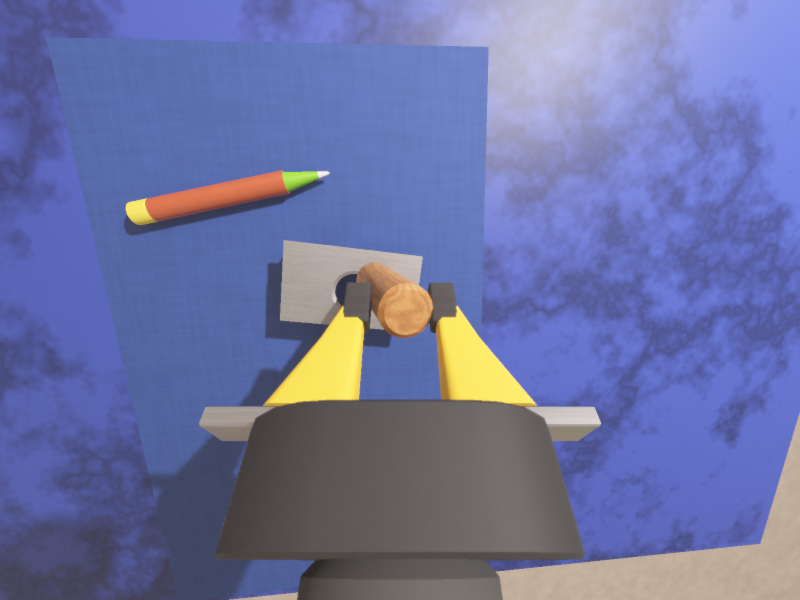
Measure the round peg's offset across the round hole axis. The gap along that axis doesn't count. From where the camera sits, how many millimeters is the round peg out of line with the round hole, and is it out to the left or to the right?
12.7 mm, to the right
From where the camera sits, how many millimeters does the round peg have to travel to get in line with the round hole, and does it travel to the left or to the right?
12.7 mm, to the left
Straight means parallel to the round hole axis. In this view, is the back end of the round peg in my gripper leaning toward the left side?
No
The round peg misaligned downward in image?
No
